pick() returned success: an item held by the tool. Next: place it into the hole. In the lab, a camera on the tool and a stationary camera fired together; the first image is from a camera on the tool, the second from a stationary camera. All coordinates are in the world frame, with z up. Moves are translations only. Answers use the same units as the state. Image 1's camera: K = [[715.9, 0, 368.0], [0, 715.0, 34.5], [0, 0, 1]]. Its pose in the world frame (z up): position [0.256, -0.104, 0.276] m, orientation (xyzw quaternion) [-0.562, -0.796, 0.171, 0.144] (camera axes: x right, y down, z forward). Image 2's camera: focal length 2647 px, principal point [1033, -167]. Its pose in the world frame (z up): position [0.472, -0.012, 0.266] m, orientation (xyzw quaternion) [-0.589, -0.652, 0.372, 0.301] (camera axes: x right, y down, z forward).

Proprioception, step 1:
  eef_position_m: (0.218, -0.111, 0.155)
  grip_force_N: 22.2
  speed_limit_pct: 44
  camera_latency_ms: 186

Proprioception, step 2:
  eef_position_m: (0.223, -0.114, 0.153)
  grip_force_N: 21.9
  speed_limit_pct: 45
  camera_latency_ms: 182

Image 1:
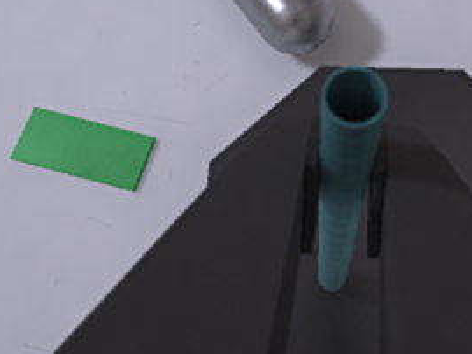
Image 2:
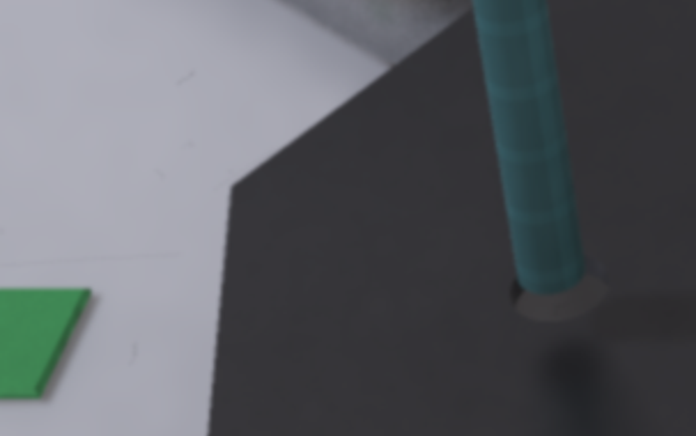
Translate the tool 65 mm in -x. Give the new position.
(0.158, -0.114, 0.153)
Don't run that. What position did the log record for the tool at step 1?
(0.218, -0.111, 0.155)
